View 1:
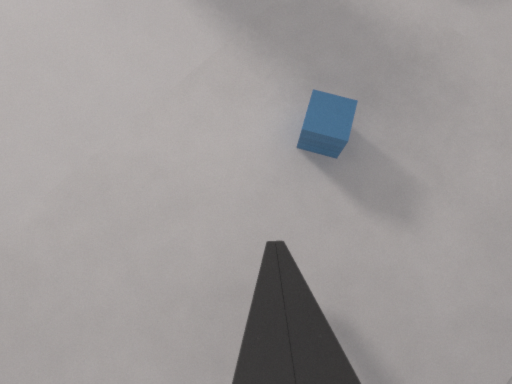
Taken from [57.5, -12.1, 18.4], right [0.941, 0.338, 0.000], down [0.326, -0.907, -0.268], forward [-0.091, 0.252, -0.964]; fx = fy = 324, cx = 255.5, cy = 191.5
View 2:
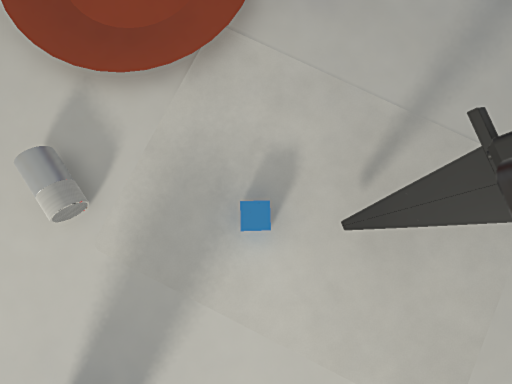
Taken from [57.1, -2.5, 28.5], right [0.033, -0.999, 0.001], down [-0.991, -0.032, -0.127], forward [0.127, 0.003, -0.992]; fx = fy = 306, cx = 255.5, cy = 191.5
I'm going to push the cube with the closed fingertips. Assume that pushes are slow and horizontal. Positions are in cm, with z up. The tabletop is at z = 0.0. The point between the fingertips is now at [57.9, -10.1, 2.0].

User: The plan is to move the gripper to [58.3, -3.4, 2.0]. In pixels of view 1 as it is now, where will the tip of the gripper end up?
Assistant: [321, 134]

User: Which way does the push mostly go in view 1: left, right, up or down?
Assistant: up

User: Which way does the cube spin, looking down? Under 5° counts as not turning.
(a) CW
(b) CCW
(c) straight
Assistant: c
